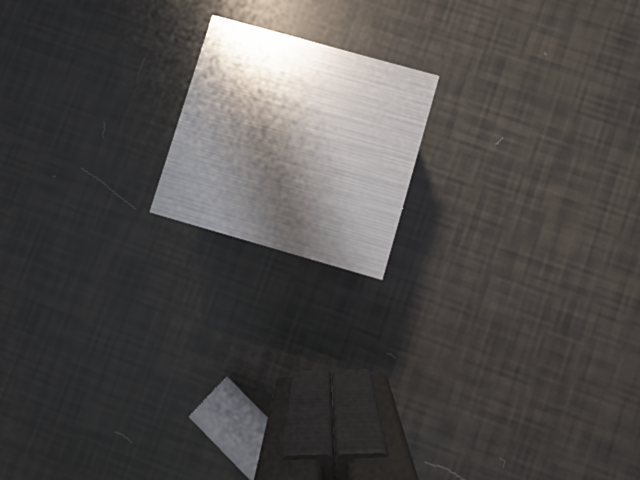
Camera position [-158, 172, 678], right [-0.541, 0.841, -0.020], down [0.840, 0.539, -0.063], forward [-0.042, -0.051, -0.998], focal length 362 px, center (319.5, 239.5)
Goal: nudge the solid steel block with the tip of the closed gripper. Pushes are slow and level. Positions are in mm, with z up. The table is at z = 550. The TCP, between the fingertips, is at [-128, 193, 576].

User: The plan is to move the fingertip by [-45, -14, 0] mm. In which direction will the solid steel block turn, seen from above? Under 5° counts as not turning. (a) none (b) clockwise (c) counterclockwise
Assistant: c
